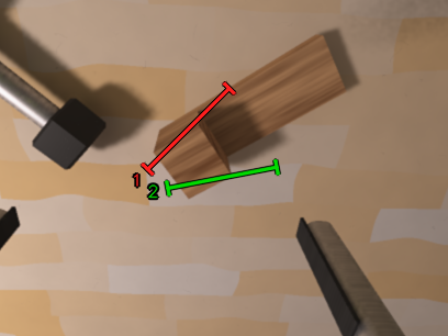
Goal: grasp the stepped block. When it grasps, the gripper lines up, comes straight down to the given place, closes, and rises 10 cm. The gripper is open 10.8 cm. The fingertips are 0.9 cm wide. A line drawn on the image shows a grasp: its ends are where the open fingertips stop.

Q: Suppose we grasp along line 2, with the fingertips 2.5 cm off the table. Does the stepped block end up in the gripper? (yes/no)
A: no
